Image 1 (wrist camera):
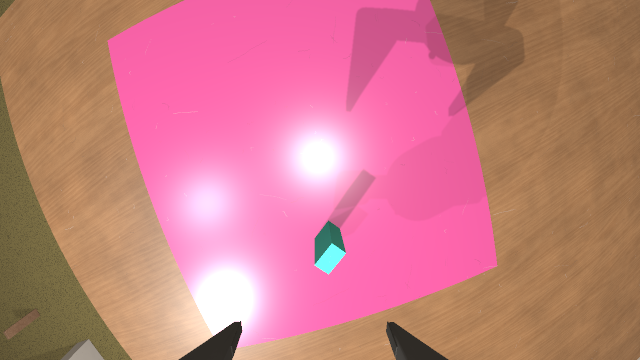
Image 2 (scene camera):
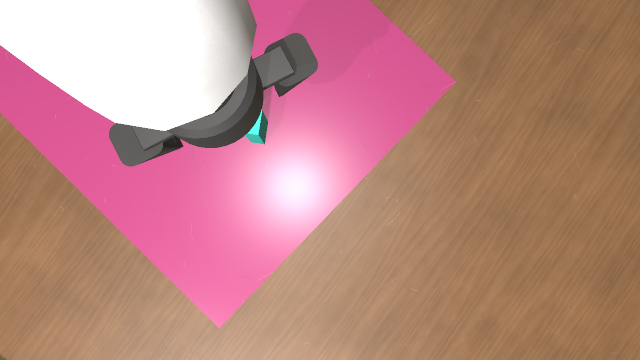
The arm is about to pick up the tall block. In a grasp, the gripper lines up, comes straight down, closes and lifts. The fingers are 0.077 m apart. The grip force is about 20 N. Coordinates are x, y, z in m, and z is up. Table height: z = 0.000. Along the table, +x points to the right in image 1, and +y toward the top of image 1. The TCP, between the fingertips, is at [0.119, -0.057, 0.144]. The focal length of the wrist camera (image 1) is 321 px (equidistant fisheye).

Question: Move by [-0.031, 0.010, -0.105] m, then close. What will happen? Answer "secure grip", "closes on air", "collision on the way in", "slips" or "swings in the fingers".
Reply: collision on the way in

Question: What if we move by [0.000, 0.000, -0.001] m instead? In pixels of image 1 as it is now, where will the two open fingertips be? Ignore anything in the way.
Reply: [242, 325] and [386, 325]

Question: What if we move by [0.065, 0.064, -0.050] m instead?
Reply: [357, 191] and [470, 191]

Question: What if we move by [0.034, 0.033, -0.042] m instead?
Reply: [306, 244] and [428, 242]

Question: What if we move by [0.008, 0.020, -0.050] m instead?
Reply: [266, 258] and [385, 257]

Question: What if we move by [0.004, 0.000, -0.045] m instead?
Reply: [261, 288] and [378, 288]

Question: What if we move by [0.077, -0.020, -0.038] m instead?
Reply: [373, 318] and [476, 308]
